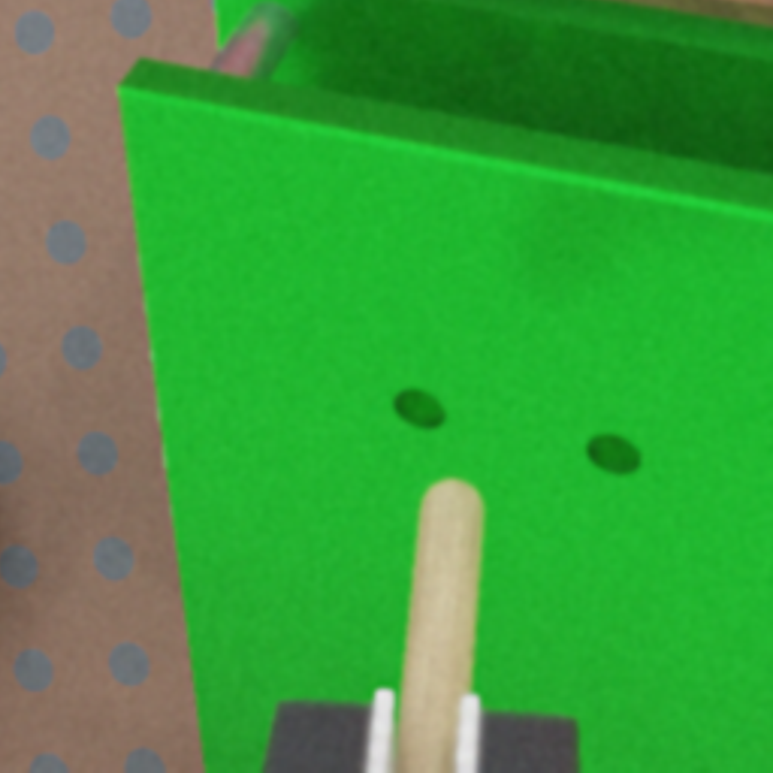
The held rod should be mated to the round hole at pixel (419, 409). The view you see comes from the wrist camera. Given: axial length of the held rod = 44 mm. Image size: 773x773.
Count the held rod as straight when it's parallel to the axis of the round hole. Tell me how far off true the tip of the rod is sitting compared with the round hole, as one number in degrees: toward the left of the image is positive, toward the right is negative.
12.6°

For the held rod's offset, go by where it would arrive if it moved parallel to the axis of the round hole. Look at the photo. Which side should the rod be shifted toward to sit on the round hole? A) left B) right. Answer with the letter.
A

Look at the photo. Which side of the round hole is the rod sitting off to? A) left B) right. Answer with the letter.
B

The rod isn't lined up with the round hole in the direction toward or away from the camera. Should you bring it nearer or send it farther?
Farther

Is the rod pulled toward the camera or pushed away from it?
pulled

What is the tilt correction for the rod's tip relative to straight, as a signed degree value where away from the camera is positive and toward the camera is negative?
-4.1°
